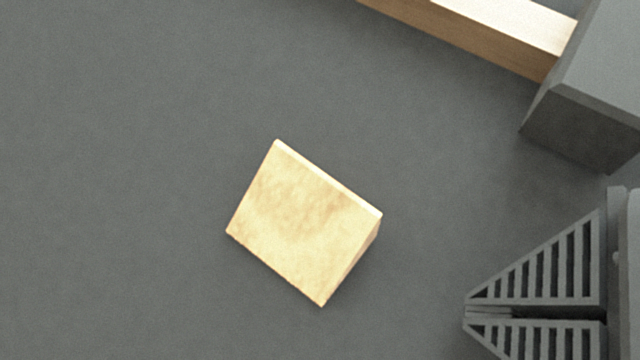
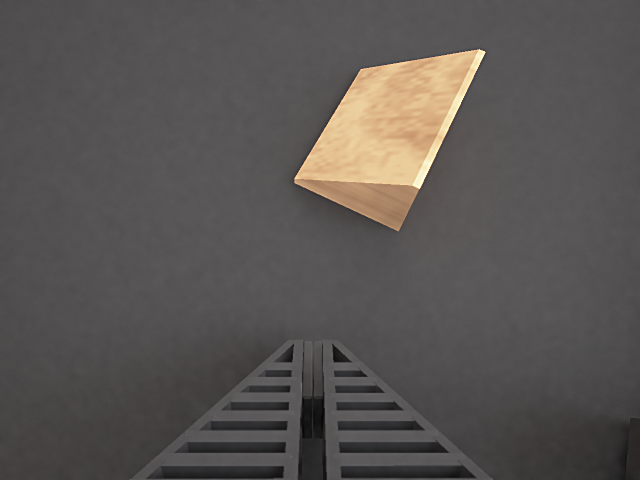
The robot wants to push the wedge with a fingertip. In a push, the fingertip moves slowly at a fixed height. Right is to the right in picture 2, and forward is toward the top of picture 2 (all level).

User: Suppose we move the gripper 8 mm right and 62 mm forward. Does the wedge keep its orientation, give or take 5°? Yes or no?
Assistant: No

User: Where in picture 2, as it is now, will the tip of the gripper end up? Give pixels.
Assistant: (340, 159)

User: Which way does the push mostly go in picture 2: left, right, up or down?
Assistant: up
